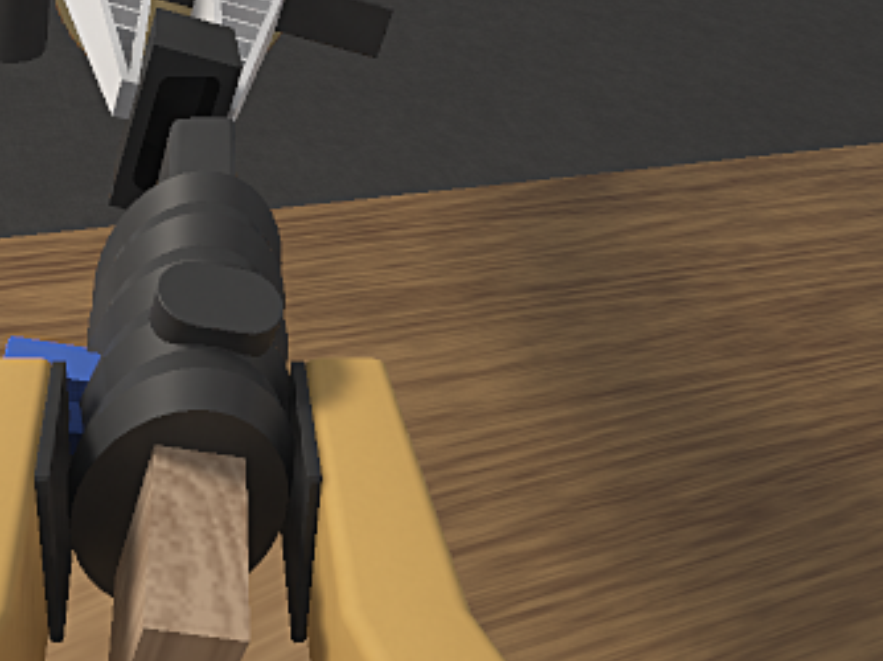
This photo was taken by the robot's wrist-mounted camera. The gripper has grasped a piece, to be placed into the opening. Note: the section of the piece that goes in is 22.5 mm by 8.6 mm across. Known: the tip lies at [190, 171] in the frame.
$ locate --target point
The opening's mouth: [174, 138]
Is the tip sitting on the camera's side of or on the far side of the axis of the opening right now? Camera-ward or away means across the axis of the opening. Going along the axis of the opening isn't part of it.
Camera's side
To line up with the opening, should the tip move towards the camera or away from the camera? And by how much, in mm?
1.4 mm away
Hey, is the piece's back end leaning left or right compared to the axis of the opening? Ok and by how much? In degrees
2.1° left
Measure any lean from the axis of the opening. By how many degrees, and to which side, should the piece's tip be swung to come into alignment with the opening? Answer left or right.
2.1 degrees, left
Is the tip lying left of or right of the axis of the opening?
Right
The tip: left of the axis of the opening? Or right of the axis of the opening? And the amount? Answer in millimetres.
2.4 mm right
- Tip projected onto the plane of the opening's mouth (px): [188, 129]
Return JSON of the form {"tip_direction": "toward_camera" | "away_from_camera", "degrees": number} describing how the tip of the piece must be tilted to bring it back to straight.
{"tip_direction": "away_from_camera", "degrees": 17.6}
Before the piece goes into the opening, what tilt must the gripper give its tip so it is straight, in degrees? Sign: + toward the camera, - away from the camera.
-17.6°
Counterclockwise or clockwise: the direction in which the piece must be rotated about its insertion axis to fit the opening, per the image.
clockwise
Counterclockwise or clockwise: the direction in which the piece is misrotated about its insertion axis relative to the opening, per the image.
counterclockwise
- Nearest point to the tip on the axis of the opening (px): [173, 180]
